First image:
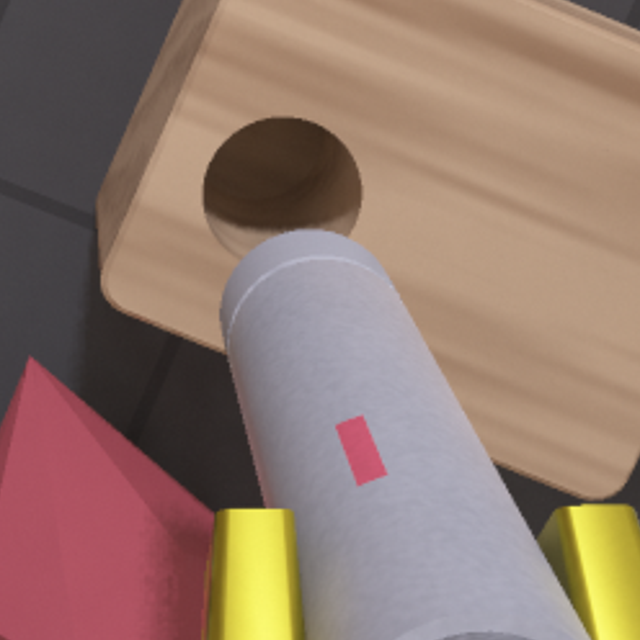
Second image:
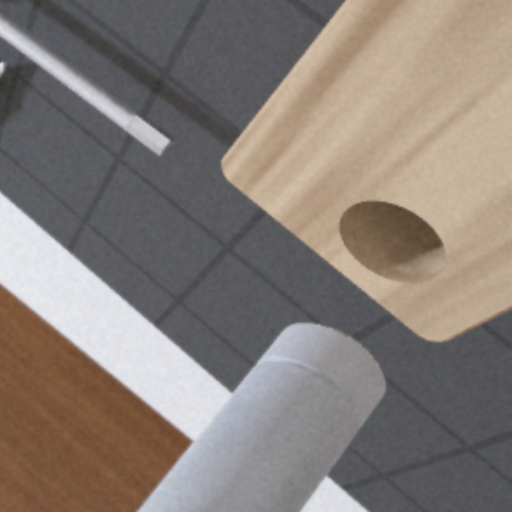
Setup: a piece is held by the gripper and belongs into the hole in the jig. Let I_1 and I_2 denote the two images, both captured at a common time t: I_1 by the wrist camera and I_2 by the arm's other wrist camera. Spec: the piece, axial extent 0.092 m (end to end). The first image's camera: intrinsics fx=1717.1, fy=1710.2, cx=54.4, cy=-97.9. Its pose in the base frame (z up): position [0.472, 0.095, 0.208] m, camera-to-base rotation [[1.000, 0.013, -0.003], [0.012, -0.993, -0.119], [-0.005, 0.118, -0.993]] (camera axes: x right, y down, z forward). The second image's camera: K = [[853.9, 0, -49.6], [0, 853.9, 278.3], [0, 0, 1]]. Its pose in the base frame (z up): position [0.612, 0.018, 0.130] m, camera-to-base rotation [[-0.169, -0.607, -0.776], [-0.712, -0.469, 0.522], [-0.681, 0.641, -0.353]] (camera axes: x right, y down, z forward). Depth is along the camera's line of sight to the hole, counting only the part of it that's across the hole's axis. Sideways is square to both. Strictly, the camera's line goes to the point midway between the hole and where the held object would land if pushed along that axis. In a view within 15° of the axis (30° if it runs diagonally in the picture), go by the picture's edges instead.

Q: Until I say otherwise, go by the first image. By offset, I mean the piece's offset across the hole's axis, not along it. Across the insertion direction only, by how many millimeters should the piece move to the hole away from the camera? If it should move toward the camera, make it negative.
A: -3.4 mm
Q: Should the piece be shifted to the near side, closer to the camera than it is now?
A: Yes
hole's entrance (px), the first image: (282, 194)
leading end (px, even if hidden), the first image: (306, 310)
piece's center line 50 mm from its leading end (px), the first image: (418, 592)
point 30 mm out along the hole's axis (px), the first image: (324, 290)
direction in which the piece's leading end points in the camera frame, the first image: [0.00, -0.13, 0.99]
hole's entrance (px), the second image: (390, 243)
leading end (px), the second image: (334, 359)
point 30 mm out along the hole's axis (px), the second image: (290, 368)
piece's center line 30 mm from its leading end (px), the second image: (222, 507)
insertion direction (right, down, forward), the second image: [0.68, -0.64, 0.35]
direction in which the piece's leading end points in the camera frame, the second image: [0.68, -0.64, 0.36]
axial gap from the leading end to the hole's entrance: 24.5 mm
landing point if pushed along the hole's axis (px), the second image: (413, 256)
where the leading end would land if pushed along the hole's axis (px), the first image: (274, 230)
